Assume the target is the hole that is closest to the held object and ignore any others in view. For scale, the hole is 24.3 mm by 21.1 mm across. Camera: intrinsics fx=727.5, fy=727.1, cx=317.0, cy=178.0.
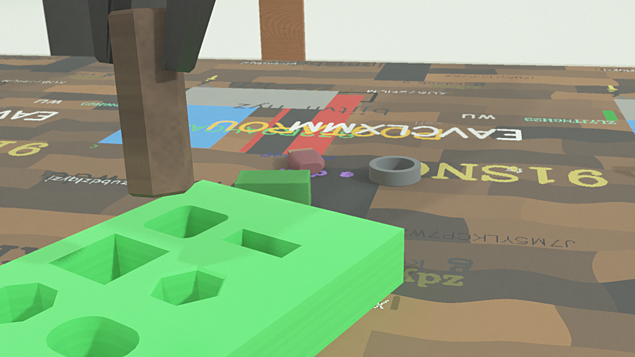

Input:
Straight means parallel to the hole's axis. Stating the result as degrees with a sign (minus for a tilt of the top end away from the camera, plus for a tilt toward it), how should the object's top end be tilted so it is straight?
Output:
+10°
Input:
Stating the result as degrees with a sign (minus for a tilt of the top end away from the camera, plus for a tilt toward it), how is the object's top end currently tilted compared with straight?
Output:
-10°
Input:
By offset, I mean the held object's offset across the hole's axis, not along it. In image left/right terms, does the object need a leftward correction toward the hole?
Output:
No
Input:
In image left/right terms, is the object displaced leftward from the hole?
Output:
Yes
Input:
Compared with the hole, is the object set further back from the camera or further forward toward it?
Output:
Further back
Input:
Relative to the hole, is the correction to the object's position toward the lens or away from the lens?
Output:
Toward the lens
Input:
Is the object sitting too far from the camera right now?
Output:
Yes
